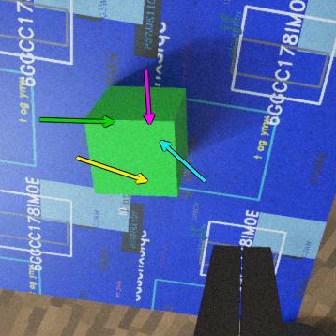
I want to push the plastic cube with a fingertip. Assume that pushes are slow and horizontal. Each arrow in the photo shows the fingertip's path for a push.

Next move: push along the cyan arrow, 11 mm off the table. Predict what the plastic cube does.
It slides along with almost no turn.
